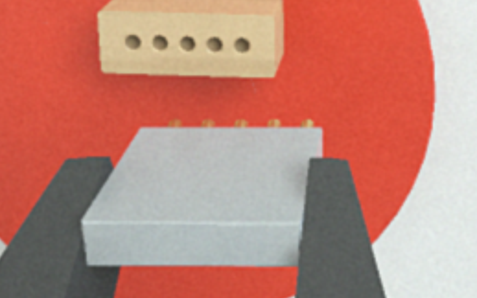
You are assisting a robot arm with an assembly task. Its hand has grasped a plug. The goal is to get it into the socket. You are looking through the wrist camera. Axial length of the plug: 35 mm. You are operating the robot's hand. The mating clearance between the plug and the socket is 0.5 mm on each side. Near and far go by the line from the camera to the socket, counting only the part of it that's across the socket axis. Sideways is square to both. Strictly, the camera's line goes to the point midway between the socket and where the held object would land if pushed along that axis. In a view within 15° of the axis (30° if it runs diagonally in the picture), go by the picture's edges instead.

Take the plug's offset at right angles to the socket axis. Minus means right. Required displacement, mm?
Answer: 14.5 mm
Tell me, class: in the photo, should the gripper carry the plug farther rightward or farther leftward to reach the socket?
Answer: It should carry it farther leftward.
